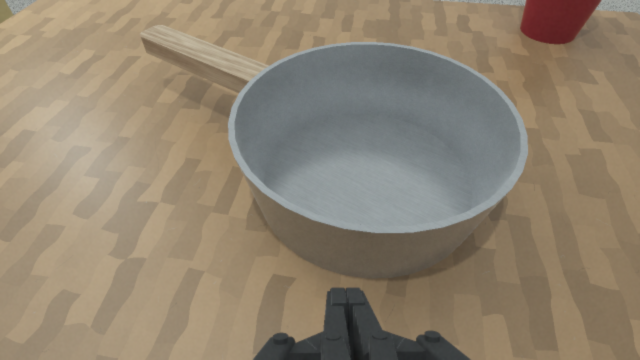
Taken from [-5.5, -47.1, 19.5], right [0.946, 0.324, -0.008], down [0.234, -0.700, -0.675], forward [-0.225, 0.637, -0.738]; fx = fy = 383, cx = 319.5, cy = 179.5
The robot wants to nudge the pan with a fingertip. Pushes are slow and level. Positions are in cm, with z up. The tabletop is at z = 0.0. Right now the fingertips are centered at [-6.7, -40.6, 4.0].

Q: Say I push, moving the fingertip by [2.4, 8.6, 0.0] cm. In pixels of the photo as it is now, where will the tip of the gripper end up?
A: [432, 184]

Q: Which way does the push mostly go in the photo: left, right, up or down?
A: up

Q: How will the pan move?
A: It slides, and turns counterclockwise by about 25° (seen from above).

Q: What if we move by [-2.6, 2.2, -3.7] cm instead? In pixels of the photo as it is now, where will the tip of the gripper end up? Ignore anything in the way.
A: [307, 293]

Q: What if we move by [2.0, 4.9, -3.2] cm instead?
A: [403, 270]
